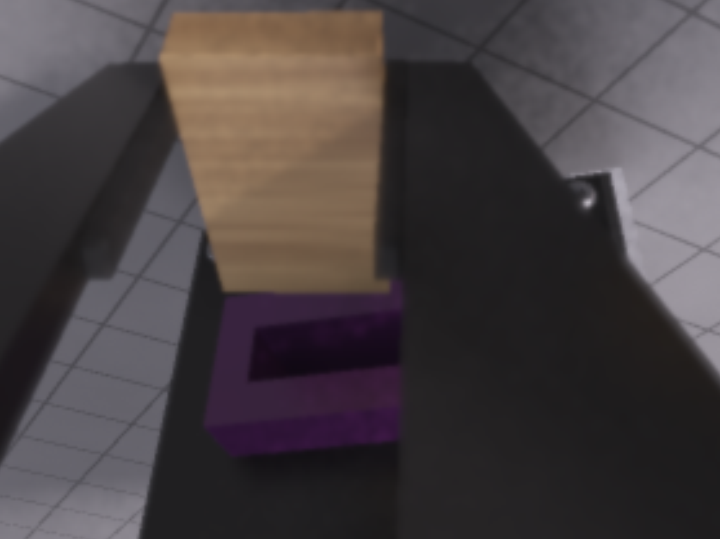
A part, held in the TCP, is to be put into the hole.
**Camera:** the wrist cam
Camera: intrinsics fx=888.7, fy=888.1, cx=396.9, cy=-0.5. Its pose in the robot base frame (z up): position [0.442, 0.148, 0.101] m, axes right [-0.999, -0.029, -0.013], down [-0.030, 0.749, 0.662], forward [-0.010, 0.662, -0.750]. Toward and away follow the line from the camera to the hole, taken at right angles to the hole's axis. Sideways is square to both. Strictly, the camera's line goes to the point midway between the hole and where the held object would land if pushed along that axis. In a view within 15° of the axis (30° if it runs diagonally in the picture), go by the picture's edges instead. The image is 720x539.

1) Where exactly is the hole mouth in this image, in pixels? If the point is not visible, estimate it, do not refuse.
x=330, y=344
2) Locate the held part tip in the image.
x=309, y=271
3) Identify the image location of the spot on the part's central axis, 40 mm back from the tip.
x=275, y=46
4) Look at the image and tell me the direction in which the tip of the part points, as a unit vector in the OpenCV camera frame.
[0.02, 0.75, 0.66]
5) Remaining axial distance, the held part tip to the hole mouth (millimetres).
10.0 mm
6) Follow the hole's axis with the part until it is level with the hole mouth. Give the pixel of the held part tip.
x=333, y=310
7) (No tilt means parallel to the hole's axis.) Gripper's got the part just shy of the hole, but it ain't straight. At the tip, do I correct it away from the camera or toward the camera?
Toward
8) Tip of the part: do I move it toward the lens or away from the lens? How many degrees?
Toward the lens, 8°
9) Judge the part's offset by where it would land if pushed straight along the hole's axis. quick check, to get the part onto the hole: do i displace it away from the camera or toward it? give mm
toward the camera, 4.1 mm
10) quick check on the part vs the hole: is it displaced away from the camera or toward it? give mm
away from the camera, 4.1 mm
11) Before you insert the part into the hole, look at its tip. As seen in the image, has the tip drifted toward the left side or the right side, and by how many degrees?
The left side, 12 degrees
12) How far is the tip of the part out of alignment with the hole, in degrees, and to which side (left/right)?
12 degrees, left
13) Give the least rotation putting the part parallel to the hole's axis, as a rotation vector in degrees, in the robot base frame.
[0, 0, 14]
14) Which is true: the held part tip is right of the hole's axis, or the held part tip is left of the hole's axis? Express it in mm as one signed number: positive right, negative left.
+2.5
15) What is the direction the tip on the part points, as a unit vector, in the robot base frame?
[-0.05, 1.00, 0.00]
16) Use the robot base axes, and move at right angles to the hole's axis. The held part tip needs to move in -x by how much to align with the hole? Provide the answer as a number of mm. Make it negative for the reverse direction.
0.0
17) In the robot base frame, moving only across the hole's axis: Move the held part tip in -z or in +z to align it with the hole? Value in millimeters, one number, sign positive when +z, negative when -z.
+4.8
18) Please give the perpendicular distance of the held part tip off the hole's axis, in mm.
4.8 mm
